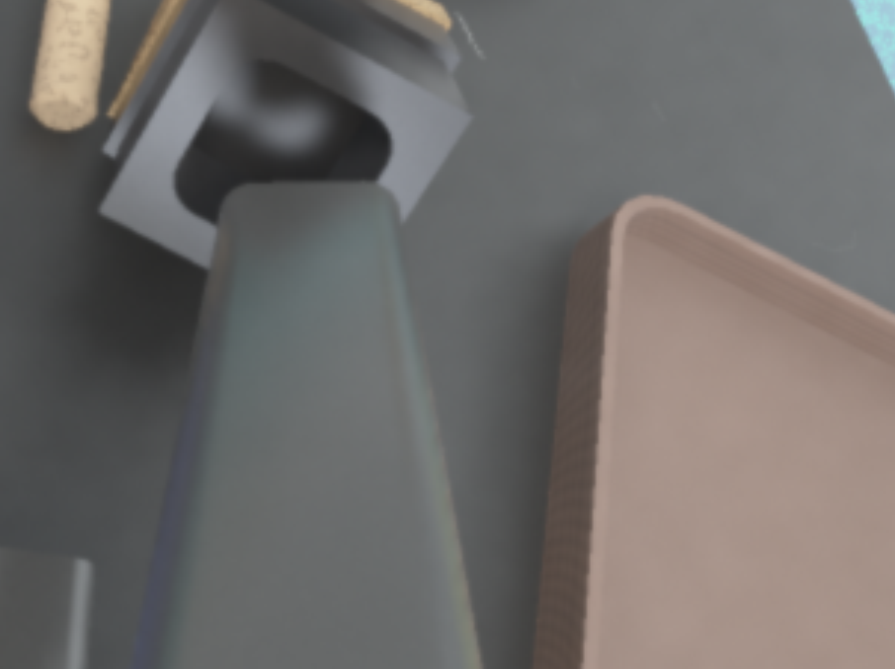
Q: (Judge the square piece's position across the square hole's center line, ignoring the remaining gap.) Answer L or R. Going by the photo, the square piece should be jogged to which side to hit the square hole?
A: L
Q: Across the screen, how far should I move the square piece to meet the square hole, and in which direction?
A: 2.9 mm to the left
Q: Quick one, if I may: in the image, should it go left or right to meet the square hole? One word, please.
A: left
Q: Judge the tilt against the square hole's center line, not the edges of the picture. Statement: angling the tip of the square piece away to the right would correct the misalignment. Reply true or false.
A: false
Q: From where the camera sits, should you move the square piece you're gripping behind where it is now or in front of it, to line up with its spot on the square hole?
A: In front
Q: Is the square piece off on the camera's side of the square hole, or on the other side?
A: the other side
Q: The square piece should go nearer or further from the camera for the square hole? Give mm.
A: Nearer, 6.8 mm.
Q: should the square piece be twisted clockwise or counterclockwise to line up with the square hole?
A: clockwise
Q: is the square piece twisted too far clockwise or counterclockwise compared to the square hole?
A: counterclockwise
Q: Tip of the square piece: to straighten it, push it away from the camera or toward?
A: Toward
